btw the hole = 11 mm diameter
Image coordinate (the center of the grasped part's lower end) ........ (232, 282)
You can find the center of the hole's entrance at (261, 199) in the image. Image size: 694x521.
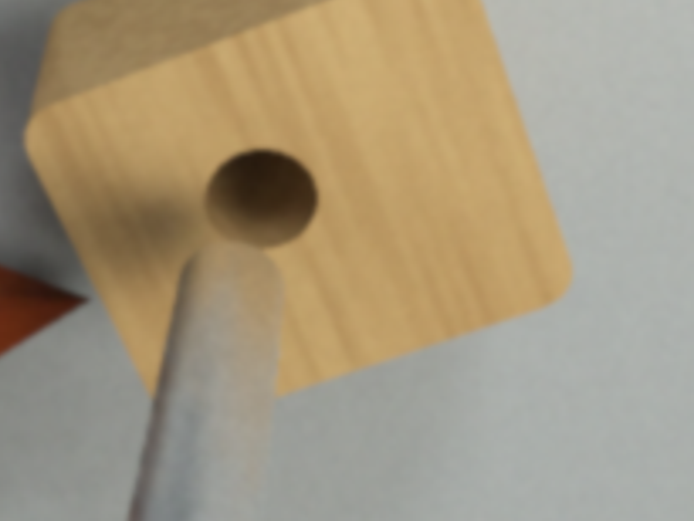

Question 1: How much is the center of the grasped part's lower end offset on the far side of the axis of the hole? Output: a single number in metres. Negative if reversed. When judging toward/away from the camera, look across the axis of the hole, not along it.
0.003

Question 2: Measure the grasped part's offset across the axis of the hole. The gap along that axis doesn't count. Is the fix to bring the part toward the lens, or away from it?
Toward the lens, 3 mm.

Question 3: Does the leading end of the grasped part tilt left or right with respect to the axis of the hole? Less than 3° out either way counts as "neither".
Right

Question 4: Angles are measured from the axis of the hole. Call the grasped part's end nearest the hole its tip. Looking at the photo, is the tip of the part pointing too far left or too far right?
It's pointing too far right.

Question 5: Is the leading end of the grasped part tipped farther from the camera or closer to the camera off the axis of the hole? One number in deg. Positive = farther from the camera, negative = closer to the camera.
-0.1

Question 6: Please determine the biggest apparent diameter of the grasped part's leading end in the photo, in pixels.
84 px

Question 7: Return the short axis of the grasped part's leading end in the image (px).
71 px

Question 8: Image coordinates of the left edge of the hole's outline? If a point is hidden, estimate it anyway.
(204, 203)

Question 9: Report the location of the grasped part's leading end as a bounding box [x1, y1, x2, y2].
[191, 245, 274, 317]

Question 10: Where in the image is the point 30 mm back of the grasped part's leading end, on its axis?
(200, 488)

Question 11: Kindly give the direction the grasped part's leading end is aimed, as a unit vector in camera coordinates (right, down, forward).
[0.10, -0.45, 0.89]

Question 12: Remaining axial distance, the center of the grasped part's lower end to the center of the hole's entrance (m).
0.010 m

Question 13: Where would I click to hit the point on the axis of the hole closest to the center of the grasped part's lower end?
(265, 251)

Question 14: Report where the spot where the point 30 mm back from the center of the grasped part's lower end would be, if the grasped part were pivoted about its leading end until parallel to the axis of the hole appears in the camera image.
(241, 487)

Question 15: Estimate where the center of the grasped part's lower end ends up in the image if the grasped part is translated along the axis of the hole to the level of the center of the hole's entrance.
(230, 229)

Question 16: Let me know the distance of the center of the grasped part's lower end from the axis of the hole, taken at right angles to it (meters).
0.004 m
